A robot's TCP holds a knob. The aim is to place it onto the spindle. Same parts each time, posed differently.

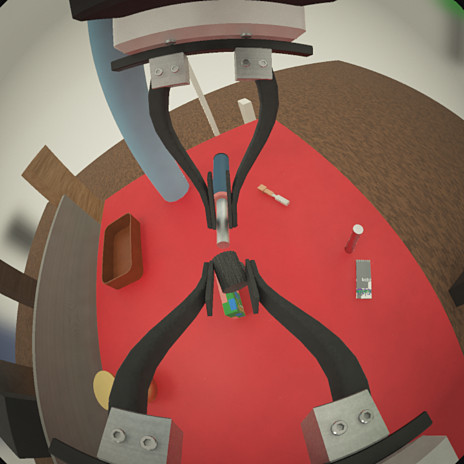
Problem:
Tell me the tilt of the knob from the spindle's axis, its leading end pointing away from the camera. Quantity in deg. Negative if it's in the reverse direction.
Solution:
-5
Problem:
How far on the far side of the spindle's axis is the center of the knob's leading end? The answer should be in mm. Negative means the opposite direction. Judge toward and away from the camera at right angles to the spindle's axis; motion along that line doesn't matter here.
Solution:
0.0
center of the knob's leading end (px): (223, 257)
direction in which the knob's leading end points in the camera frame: [-0.35, -0.79, 0.51]

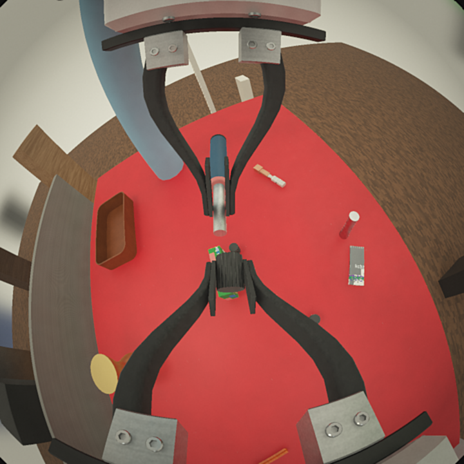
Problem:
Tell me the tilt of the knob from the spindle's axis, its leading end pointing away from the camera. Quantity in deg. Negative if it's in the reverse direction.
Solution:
-2
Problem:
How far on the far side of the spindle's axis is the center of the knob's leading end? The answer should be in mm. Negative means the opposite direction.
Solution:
4.8
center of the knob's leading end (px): (229, 256)
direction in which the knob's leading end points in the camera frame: [-0.05, -0.88, 0.48]

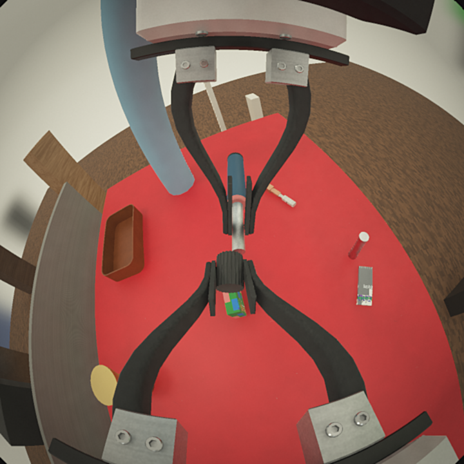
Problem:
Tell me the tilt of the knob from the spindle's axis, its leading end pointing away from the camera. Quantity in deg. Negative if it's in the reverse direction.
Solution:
0
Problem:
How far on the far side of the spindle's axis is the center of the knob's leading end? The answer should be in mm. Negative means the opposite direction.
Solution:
0.1
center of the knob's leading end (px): (229, 257)
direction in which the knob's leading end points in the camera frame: [-0.01, -0.81, 0.59]

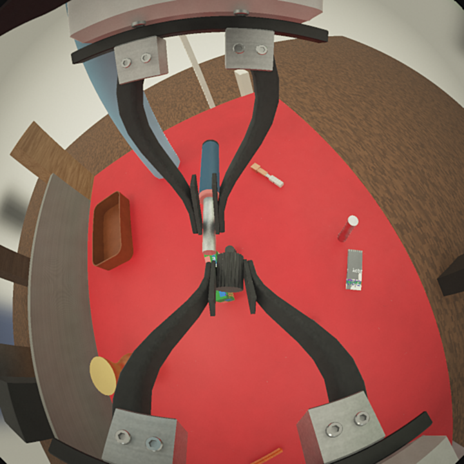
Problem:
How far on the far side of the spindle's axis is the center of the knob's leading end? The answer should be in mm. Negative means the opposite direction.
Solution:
2.9
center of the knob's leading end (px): (230, 256)
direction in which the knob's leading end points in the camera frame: [0.04, -0.88, 0.48]

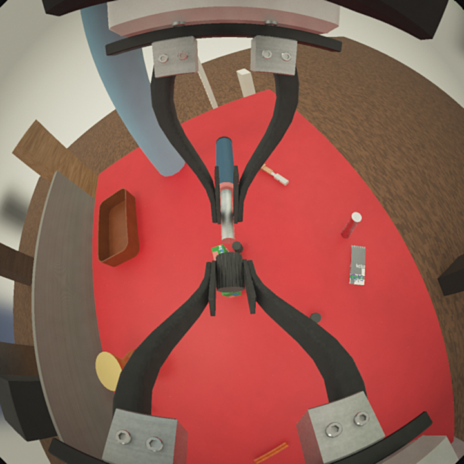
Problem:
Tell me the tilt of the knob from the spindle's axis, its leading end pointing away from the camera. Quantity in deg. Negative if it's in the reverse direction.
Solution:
0
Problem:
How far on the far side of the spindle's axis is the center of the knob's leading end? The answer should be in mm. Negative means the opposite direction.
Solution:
0.0
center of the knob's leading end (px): (229, 256)
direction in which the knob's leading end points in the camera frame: [-0.05, -0.88, 0.48]

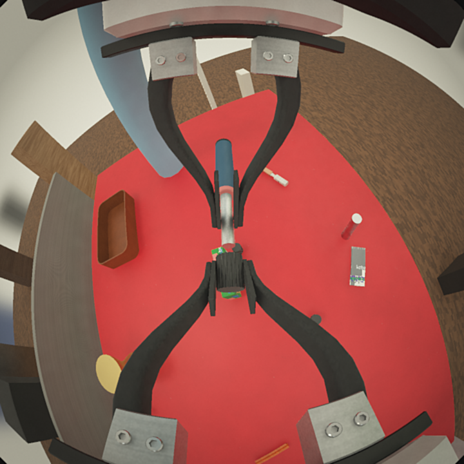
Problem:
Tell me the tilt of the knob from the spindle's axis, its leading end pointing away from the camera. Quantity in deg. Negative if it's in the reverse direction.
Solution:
0
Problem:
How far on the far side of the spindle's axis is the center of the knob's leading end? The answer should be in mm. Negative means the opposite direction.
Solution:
0.0
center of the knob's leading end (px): (229, 256)
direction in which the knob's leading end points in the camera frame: [-0.05, -0.88, 0.48]

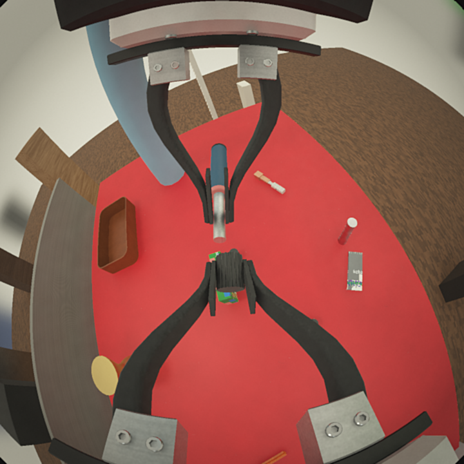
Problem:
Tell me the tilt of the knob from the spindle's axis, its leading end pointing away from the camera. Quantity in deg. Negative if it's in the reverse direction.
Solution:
-4
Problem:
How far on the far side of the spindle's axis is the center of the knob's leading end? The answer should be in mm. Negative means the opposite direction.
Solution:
-2.8
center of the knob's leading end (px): (229, 256)
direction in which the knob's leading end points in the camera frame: [-0.05, -0.88, 0.48]

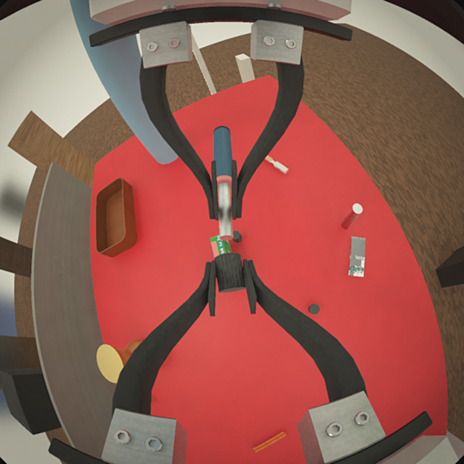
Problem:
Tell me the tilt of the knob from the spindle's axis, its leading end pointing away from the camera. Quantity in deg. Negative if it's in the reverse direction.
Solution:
0
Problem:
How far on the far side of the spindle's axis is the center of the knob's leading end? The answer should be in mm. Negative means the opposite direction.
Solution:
3.7
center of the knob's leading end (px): (227, 257)
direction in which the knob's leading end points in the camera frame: [-0.16, -0.90, 0.41]
